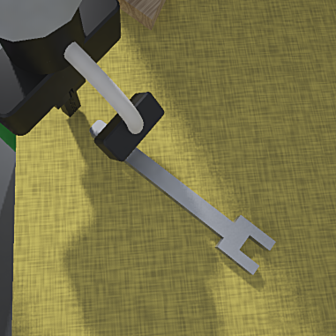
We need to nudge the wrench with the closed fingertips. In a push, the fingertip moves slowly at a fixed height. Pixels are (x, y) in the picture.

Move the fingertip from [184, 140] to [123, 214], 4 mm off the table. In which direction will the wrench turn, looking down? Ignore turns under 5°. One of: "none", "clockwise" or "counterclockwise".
counterclockwise
